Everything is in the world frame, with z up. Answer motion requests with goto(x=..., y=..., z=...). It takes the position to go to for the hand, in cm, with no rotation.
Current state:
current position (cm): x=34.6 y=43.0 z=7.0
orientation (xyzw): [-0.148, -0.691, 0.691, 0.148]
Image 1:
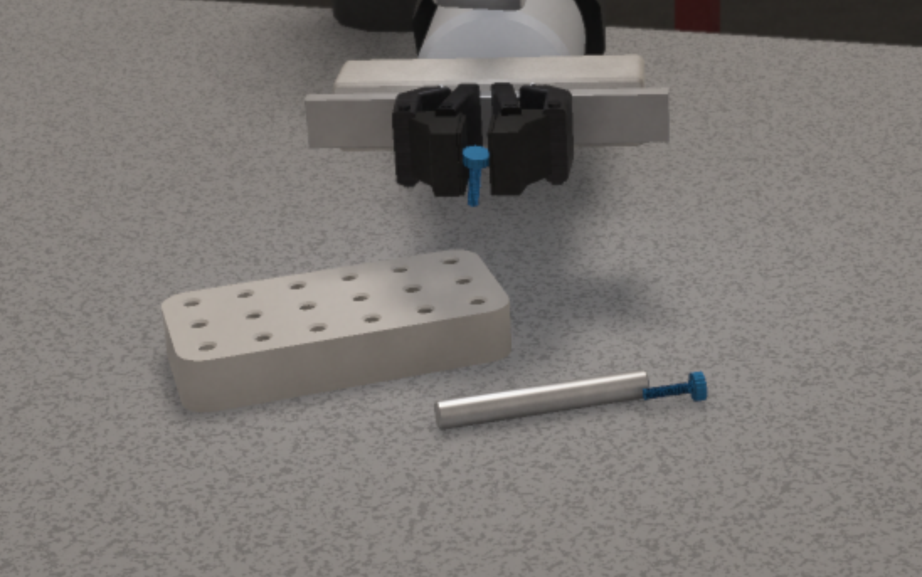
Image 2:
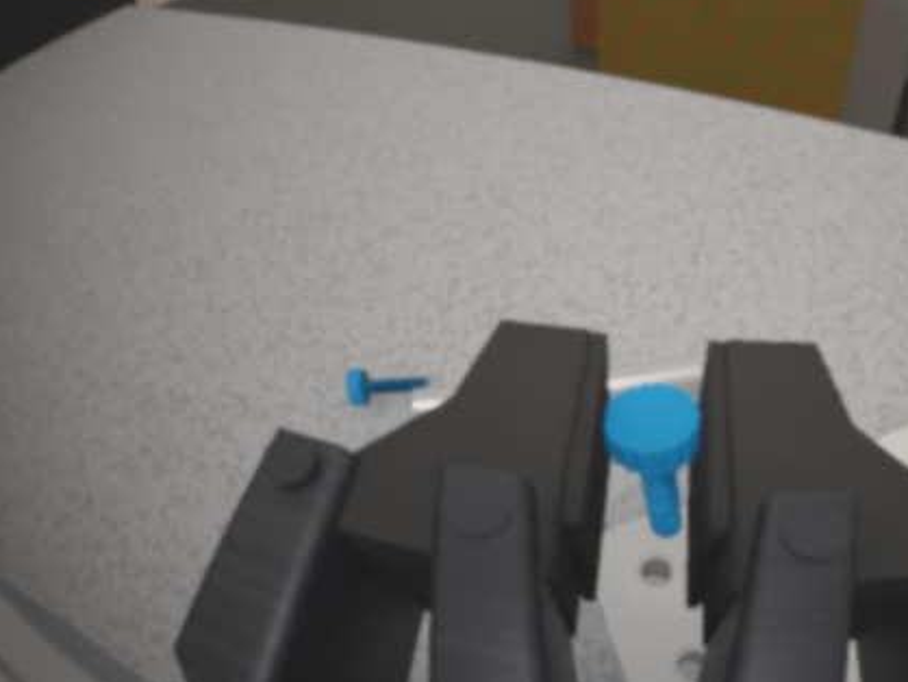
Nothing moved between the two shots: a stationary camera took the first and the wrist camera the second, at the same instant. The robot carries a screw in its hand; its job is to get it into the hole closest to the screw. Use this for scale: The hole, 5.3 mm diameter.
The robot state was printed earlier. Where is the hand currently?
x=34.6 y=43.0 z=7.0
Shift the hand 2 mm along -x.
goto(x=34.4, y=43.0, z=7.0)
